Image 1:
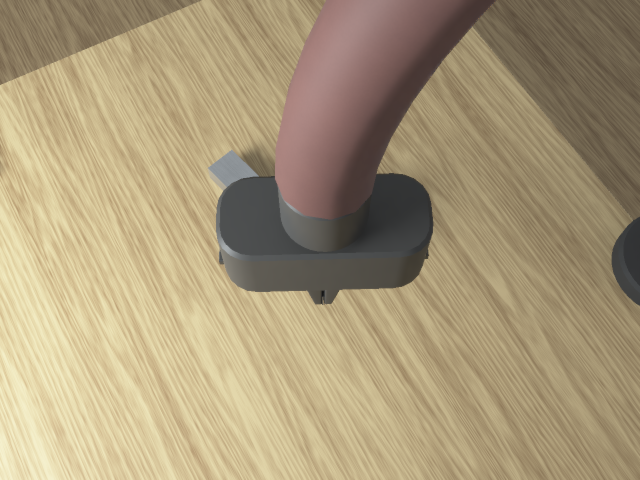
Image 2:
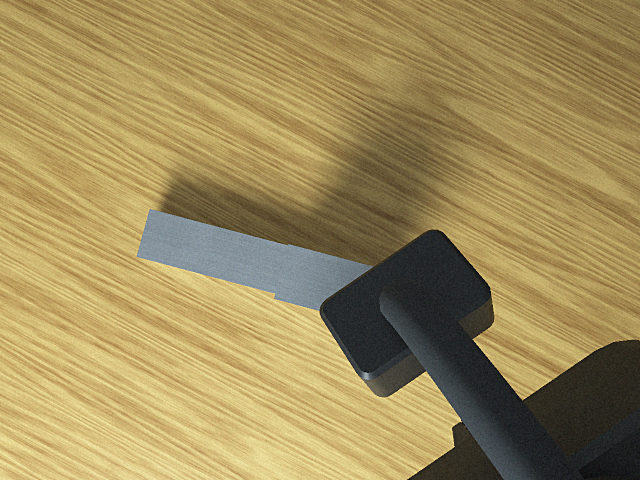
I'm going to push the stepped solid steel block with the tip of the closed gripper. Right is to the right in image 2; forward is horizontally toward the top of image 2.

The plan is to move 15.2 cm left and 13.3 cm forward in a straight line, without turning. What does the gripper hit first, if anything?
Nothing
